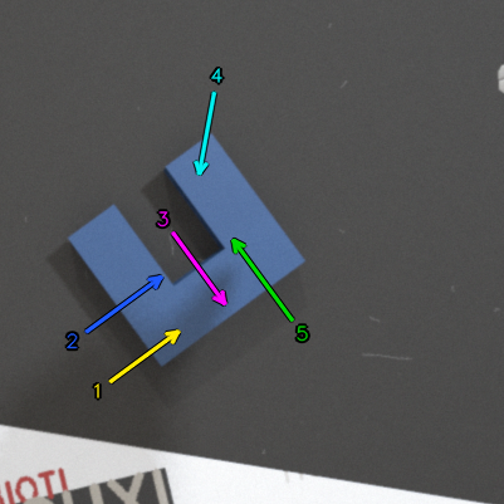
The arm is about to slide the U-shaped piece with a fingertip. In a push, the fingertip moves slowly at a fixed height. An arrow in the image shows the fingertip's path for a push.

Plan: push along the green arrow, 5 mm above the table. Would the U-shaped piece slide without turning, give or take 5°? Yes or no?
No

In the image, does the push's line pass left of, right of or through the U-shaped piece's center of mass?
Right of it

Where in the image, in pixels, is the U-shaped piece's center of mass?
[189, 256]

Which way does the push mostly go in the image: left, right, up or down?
up
